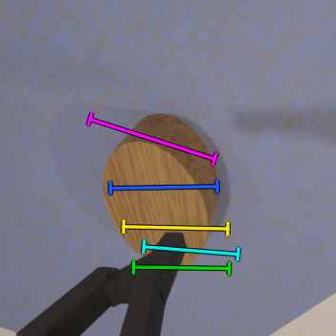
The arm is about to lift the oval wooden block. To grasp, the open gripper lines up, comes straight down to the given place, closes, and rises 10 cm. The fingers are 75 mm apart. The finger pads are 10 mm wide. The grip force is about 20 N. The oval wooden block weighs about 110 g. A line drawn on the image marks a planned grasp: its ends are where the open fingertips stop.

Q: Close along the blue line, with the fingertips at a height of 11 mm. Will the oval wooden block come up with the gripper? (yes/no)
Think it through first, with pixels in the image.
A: Open fingertips: [110, 188] and [217, 186]
Way in: clear.
The fingers overlap it by 21 mm from their tips.
Width at the pads: 63 mm
Once gripped, the pads press on it head-on.
Weight: about 110 g
Center of mass: [166, 196], 4 mm horizontally from the middle of where it's gripped
The pads can hold that.
Answer: yes
